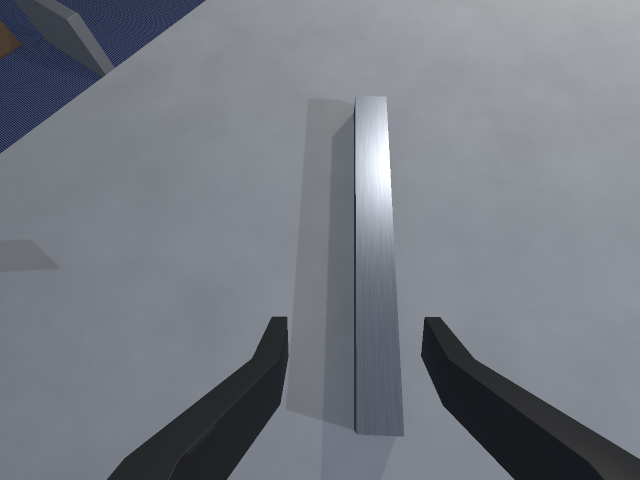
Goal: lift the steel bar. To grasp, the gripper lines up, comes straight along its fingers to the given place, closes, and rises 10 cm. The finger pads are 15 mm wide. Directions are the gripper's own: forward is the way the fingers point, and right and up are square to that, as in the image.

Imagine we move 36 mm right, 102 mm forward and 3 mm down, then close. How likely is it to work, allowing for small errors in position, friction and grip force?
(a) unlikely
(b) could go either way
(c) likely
a

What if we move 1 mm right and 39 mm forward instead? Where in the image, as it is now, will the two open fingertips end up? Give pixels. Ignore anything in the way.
(298, 288) and (400, 288)

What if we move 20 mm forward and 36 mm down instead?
(295, 384) and (402, 385)
